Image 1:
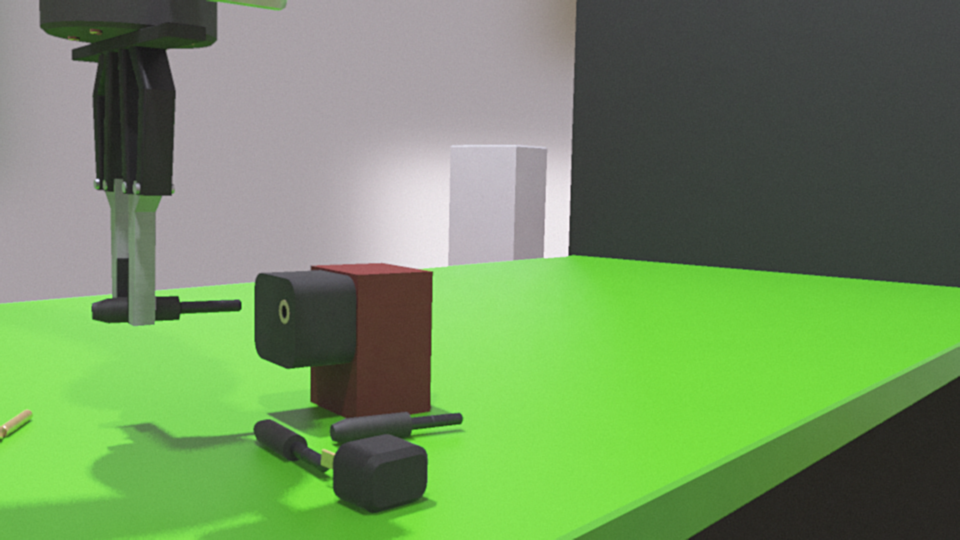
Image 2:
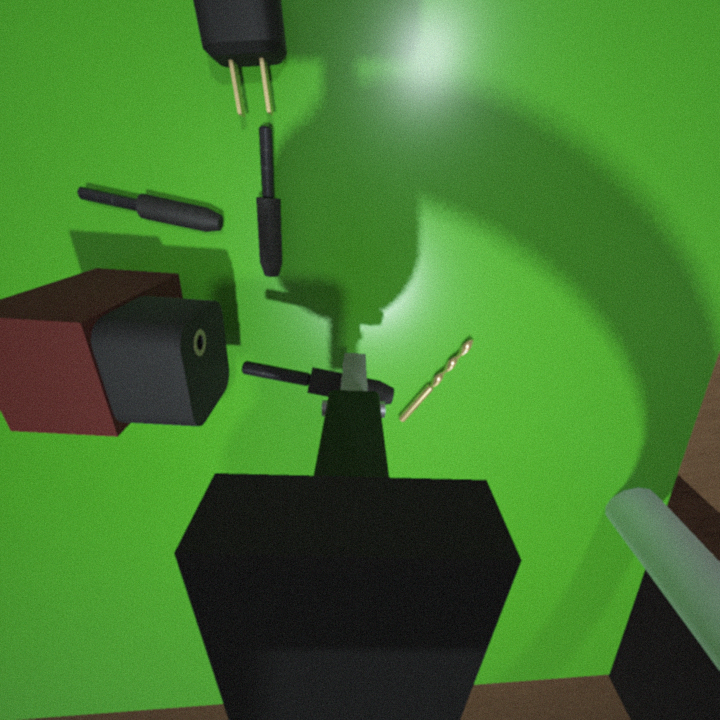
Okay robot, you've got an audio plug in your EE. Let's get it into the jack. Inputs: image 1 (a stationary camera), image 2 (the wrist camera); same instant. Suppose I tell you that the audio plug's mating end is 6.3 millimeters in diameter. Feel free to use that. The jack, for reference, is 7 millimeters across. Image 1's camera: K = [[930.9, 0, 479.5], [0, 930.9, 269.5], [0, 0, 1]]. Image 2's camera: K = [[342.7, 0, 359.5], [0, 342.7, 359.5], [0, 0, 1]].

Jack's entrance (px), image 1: (284, 311)
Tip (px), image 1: (241, 305)
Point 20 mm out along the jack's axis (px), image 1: (246, 314)
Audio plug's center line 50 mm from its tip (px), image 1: (134, 309)
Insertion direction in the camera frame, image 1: [0.80, -0.04, 0.59]
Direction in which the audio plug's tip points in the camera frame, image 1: [0.89, -0.02, 0.46]
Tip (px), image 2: (243, 366)
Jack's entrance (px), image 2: (200, 342)
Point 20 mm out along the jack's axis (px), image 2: (245, 345)
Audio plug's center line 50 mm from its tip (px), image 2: (352, 388)
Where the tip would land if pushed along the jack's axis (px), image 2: (200, 364)
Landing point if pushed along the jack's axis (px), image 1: (276, 303)

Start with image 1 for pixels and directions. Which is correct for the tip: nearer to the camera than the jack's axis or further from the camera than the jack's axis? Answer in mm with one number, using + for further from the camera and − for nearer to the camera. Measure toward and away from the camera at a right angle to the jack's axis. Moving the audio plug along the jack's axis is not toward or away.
9

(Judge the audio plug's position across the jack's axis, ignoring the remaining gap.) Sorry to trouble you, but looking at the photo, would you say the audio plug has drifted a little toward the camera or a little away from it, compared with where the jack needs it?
away

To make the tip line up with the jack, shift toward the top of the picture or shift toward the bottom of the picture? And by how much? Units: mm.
Down, 5 mm

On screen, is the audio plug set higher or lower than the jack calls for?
higher

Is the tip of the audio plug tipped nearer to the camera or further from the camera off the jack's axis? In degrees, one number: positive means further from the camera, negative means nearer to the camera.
-9

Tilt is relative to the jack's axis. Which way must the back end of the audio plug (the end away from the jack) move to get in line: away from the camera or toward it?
Toward it

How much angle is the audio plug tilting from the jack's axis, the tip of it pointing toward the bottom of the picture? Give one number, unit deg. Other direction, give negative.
1
